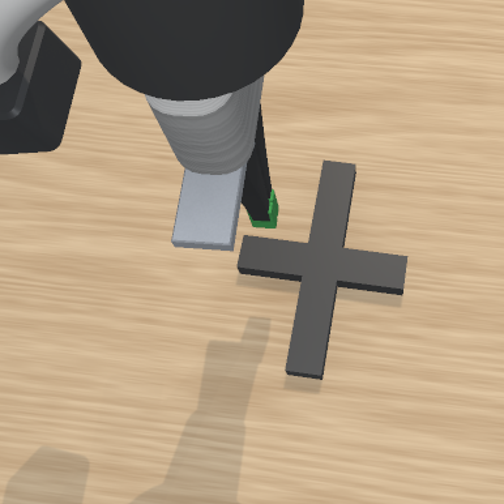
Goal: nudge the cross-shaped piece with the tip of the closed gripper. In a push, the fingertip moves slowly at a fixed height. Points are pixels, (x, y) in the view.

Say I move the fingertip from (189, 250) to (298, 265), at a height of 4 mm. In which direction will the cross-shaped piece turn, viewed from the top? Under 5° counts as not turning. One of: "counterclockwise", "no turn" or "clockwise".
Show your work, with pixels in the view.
In the view, it goes mostly right.
The center of mass is at (322, 265).
The push's line passes through the center of mass.
Pushing right, through the center of mass, slides it with almost no turn.
Answer: no turn
